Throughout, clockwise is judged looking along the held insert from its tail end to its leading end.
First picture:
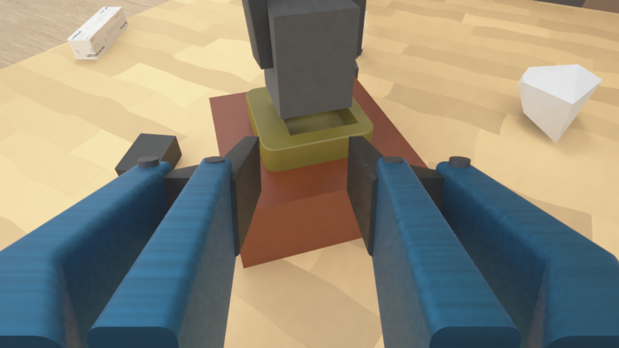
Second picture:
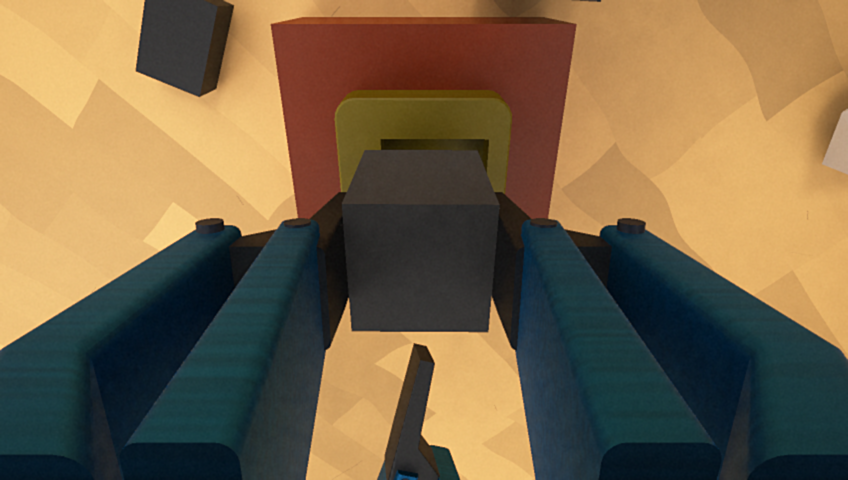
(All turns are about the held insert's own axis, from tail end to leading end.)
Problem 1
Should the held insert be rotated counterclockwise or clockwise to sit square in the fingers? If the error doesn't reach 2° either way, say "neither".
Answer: neither
